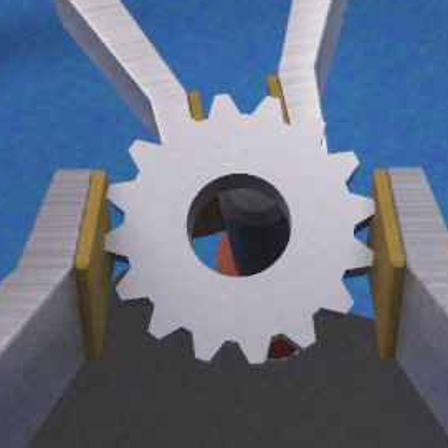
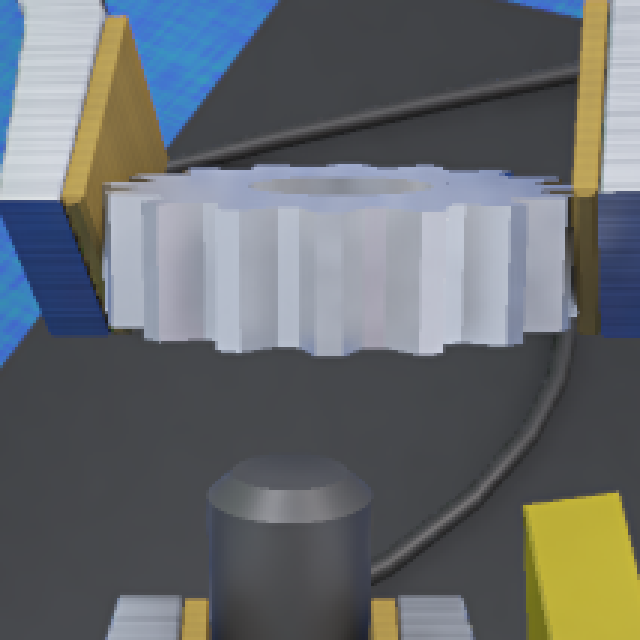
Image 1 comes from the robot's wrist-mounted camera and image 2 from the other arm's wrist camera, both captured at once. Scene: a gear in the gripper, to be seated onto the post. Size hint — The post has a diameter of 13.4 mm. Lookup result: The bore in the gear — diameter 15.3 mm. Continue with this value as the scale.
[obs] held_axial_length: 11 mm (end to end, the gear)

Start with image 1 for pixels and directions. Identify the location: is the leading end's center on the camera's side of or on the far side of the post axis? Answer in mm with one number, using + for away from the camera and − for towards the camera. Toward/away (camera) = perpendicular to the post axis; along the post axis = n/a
-11.3
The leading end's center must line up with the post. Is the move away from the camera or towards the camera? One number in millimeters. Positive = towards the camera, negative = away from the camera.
-11.3
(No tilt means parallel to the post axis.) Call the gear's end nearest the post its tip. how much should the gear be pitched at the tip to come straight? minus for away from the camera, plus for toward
+5.2°
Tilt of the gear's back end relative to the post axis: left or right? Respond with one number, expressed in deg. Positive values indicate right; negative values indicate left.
0.3
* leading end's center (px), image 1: (241, 236)
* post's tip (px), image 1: (256, 184)
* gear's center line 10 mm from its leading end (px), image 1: (239, 225)
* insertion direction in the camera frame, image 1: [0.04, 0.33, 0.94]
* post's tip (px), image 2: (290, 471)
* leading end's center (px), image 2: (339, 312)
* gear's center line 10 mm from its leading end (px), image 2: (340, 192)
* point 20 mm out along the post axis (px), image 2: (290, 226)
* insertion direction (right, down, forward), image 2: [0.00, 0.92, 0.38]
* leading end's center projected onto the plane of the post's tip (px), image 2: (338, 428)
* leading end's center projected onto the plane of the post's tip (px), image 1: (244, 252)
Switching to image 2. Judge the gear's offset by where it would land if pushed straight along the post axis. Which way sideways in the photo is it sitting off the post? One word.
right
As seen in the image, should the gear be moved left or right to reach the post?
Left
